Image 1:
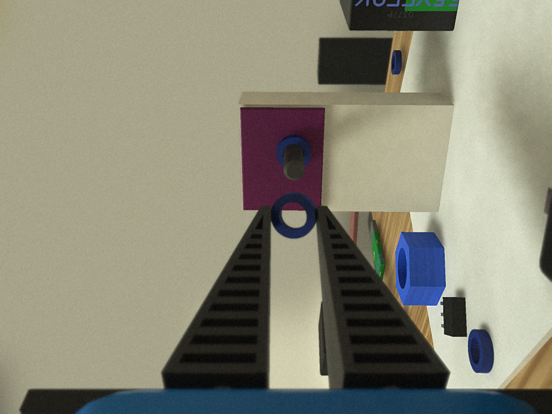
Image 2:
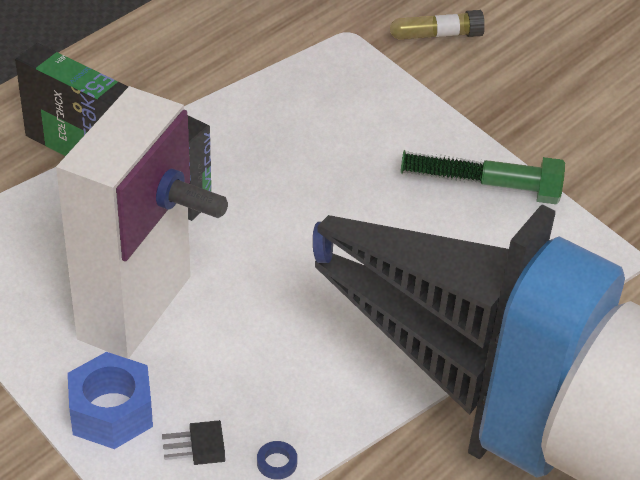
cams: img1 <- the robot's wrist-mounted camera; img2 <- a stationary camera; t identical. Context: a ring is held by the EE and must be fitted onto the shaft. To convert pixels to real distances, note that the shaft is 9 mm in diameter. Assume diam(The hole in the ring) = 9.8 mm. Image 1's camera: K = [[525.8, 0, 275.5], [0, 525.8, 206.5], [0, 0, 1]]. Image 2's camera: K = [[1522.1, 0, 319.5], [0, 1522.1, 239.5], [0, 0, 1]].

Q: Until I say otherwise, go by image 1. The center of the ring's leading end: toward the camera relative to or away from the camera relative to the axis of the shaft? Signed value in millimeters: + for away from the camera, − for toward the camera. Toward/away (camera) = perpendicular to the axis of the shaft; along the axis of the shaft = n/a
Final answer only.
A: 0.0
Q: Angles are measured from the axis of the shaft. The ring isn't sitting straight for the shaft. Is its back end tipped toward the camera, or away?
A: Toward
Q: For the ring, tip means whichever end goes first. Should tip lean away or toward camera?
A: toward
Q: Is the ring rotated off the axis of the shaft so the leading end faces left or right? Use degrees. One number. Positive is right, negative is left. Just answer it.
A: 13
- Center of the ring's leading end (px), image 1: x=295, y=214
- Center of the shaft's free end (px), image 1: x=294, y=171
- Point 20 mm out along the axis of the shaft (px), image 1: x=294, y=190
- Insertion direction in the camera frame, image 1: [0.02, -0.43, 0.90]
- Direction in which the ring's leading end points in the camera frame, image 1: [0.25, -0.17, 0.95]
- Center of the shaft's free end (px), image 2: x=224, y=208
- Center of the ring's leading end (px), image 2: x=317, y=242
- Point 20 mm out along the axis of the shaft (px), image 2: x=269, y=225
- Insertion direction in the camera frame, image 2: [-0.90, -0.33, 0.28]
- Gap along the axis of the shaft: 40.7 mm
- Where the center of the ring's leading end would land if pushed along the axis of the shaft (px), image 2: x=224, y=208
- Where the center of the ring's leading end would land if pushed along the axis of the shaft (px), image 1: x=294, y=171
